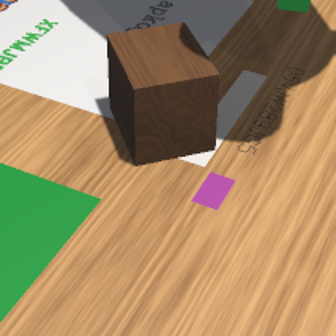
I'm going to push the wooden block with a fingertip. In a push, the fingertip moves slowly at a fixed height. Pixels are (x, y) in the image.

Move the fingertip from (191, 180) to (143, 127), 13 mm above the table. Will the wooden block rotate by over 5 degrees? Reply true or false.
true
